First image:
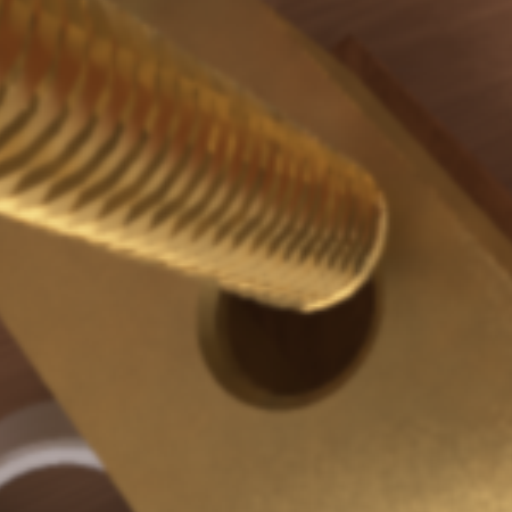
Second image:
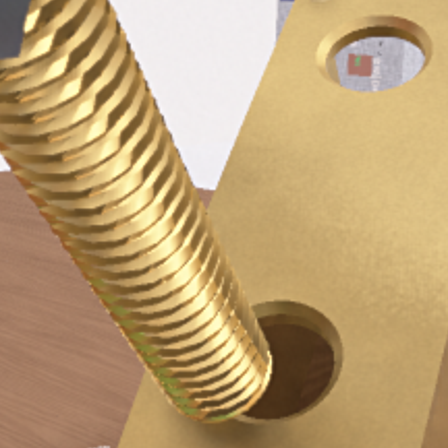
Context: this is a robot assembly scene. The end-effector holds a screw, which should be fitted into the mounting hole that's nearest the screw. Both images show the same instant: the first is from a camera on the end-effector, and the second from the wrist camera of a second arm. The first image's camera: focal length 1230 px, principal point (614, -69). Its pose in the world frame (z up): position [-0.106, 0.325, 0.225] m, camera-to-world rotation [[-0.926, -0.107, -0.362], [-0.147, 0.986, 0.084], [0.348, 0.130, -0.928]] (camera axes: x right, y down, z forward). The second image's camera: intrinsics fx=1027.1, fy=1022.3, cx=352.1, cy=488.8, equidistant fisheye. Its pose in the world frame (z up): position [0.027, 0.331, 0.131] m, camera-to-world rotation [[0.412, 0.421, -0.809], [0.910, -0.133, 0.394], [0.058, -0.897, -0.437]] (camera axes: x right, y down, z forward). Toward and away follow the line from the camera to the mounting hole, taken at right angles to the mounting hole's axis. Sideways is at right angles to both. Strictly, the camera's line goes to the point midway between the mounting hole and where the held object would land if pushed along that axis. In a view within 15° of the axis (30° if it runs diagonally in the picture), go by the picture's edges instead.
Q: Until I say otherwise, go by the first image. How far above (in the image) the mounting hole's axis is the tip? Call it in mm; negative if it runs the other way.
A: 9.4

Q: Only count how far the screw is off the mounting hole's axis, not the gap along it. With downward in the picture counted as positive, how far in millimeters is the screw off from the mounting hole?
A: -9.4 mm

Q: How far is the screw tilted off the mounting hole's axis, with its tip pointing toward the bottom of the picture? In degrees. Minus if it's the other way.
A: 1

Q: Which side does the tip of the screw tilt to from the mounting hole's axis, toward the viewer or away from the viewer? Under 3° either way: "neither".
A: neither

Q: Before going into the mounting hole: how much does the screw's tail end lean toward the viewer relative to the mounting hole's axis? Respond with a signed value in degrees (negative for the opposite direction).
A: -2
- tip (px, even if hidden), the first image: (317, 231)
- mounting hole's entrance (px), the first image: (289, 305)
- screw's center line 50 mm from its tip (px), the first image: (104, 130)
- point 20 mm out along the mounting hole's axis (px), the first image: (218, 287)
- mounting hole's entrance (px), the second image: (271, 360)
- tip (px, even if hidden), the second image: (218, 373)
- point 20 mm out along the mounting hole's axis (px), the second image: (245, 295)
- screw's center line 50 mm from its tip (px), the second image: (120, 199)
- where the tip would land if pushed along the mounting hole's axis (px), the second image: (219, 375)
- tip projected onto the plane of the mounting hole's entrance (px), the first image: (318, 232)
